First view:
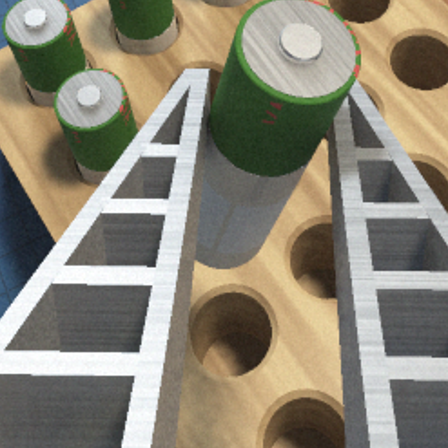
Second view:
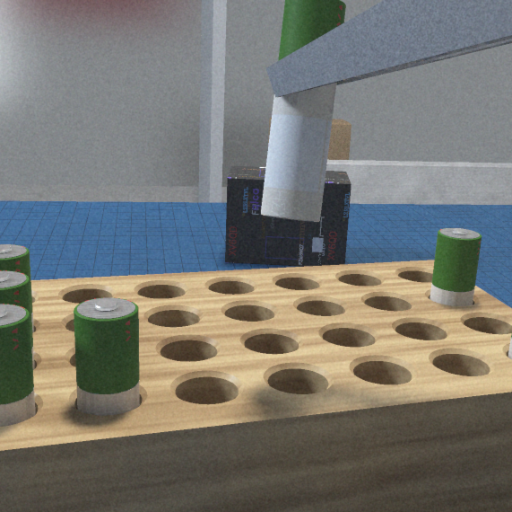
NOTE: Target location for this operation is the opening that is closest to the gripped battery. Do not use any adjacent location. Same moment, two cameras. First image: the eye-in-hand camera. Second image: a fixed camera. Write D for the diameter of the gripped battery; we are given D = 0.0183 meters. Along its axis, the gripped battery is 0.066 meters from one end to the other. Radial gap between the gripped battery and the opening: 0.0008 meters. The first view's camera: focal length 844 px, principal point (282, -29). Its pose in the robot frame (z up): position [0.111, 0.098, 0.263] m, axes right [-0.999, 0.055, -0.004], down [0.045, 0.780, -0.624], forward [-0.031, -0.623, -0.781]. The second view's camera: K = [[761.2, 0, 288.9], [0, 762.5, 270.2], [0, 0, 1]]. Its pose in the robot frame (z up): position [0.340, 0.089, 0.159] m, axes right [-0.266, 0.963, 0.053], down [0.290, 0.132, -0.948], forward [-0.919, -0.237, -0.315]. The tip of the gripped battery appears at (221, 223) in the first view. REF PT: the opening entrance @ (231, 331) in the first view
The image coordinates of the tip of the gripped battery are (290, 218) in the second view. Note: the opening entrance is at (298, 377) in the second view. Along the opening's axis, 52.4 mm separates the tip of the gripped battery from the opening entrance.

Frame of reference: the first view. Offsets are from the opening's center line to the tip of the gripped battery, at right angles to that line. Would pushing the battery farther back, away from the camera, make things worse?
Yes
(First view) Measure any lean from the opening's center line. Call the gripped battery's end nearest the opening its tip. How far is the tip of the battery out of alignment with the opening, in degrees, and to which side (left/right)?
12.9 degrees, left
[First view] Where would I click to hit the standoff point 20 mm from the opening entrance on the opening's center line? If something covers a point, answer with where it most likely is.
(226, 305)
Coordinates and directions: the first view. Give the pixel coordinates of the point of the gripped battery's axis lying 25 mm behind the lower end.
(245, 169)
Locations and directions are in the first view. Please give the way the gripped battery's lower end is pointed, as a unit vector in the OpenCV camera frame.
[-0.22, 0.61, 0.76]
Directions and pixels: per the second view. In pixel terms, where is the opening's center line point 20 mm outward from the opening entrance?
(301, 320)
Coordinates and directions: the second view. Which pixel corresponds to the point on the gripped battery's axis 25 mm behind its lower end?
(299, 136)
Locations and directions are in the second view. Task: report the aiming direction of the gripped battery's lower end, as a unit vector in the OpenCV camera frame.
[-0.12, 0.99, 0.10]
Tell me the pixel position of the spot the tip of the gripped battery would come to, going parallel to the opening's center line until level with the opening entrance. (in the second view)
(281, 373)
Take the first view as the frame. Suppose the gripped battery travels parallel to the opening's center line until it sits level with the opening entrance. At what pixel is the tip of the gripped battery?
(234, 306)
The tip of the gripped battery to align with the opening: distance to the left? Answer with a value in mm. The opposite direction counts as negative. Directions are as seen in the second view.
-6
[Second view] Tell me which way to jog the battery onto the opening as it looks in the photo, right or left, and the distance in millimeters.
Right, 6 millimeters
